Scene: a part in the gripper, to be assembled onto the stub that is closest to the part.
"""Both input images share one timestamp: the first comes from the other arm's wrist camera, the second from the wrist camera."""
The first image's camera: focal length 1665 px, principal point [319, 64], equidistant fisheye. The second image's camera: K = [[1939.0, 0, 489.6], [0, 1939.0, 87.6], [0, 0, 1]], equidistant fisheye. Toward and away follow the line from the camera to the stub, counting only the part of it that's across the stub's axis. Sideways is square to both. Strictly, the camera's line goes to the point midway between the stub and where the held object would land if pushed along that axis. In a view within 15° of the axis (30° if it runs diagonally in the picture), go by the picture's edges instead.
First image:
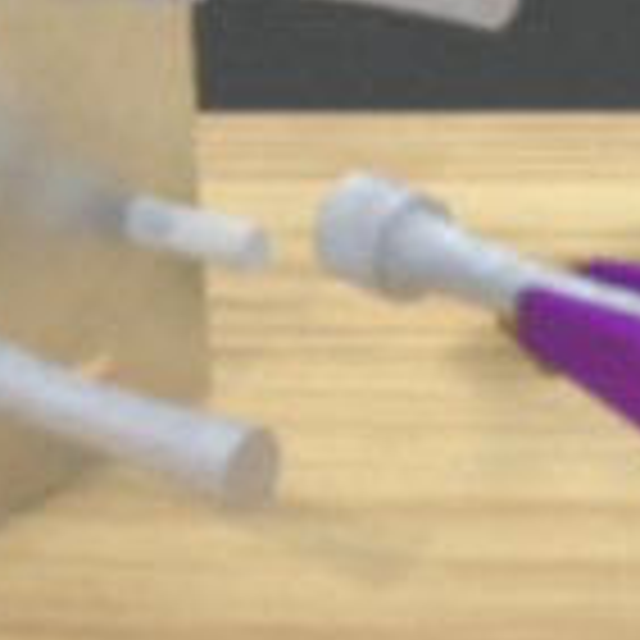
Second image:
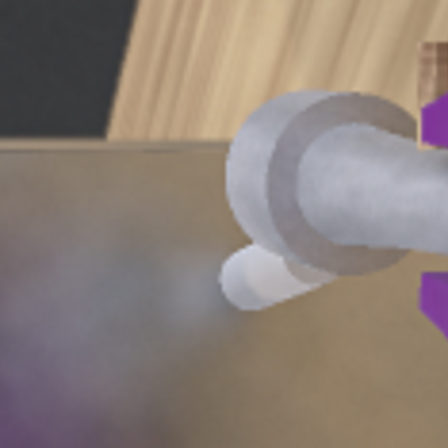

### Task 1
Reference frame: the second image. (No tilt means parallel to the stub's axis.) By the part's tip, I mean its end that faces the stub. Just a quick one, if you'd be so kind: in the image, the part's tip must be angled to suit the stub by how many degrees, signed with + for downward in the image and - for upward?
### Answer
+12°
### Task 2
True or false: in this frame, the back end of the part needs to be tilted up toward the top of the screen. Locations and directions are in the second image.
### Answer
True
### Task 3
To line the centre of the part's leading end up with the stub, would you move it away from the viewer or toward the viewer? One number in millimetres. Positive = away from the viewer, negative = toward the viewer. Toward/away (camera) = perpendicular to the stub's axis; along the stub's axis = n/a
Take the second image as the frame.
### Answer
2
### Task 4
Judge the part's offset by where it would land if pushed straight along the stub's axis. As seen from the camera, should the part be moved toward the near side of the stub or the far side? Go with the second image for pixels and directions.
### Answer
far
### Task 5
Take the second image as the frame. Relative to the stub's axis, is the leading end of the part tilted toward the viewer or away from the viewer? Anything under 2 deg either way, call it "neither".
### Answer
Away
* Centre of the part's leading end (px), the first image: [352, 225]
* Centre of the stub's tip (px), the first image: [256, 249]
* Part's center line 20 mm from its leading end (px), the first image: [451, 263]
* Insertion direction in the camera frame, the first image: [-0.80, -0.13, 0.59]
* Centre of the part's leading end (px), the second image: [306, 175]
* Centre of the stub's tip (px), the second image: [314, 250]
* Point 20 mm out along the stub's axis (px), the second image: [385, 219]
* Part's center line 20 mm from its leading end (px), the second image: [383, 190]
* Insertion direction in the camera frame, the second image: [-0.39, 0.22, 0.90]
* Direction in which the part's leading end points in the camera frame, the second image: [-0.39, -0.02, 0.92]
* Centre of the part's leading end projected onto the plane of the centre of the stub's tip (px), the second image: [264, 199]
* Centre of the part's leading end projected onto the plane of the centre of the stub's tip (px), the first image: [276, 208]
